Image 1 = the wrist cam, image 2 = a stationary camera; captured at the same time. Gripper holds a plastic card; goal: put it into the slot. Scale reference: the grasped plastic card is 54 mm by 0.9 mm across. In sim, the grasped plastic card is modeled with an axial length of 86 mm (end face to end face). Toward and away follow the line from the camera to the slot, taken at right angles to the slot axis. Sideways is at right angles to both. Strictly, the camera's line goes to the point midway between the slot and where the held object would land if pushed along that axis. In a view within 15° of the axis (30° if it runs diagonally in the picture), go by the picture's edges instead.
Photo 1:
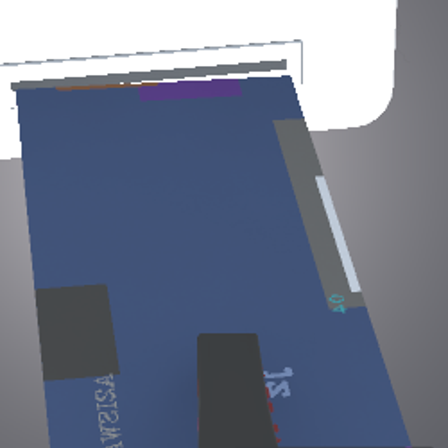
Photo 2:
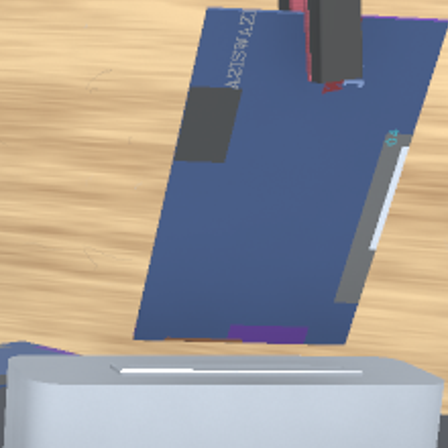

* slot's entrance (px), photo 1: x=150, y=75
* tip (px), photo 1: x=155, y=83
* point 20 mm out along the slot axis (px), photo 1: x=165, y=105
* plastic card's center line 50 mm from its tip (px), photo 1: x=197, y=280
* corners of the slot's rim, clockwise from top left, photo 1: x=11, y=81, x=285, y=59, x=285, y=69, x=12, y=92
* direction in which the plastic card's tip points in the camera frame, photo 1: [-0.15, -0.77, 0.62]
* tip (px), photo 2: x=239, y=342
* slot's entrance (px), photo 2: x=237, y=366
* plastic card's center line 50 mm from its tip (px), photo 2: x=288, y=162
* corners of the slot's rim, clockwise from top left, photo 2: x=128, y=365, x=340, y=366, x=343, y=367, x=131, y=367
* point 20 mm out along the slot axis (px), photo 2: x=244, y=286
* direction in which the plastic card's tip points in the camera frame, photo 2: [-0.09, 0.77, 0.63]
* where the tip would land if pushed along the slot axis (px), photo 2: x=237, y=366
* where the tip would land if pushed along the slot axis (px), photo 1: x=151, y=74
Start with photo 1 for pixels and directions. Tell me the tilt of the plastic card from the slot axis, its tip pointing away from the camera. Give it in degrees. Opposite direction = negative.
-22.8
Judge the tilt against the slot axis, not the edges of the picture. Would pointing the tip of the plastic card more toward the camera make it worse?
Yes
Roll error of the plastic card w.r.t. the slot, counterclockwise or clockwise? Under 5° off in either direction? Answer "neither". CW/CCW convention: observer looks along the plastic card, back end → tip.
neither
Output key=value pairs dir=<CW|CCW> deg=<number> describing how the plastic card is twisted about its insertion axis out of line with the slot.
dir=CW deg=2.3
